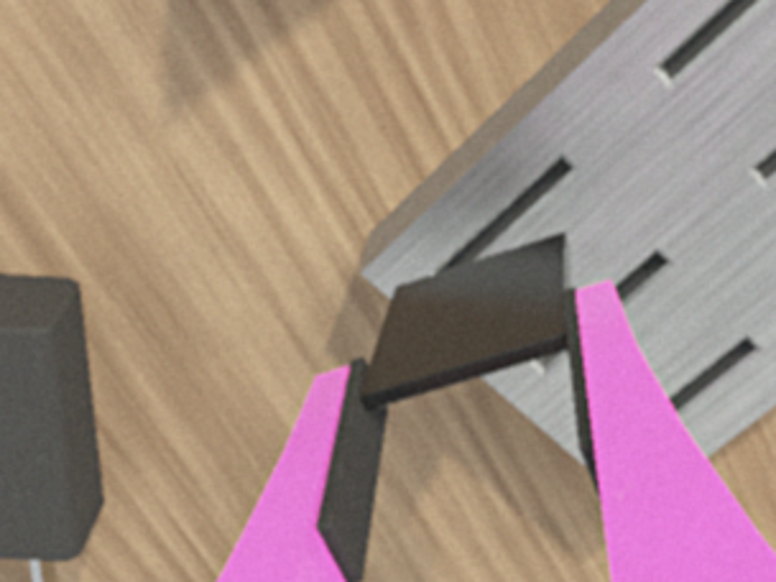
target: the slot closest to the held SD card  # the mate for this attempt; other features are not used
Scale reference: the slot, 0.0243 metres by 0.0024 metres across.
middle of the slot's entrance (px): [503, 223]
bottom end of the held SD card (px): [481, 265]
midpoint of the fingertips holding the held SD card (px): [472, 350]
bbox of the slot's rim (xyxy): [435, 158, 574, 285]
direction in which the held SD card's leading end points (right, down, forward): [0.06, -0.43, 0.90]
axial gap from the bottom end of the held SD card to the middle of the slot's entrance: 7.4 mm
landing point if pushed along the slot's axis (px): [481, 242]
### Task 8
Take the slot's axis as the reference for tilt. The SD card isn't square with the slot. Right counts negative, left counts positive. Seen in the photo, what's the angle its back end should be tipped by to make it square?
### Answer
-3.6°
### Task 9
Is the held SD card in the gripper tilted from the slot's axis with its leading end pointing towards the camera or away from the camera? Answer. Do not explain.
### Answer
away
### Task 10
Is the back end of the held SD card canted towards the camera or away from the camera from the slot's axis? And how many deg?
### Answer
towards, 3.7°
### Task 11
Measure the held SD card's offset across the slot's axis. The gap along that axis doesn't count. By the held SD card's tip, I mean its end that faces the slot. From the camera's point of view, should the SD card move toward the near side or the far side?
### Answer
Toward the near side.
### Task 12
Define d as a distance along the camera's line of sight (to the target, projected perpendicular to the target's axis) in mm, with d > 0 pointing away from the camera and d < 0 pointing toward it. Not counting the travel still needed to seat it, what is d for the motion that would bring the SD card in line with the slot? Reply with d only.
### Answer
-2.8
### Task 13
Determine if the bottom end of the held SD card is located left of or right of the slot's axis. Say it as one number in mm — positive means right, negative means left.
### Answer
-2.9
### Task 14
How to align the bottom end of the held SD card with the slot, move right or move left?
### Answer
right
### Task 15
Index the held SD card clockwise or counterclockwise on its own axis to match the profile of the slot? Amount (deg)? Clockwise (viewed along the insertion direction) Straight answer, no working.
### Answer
counterclockwise, 24.5°
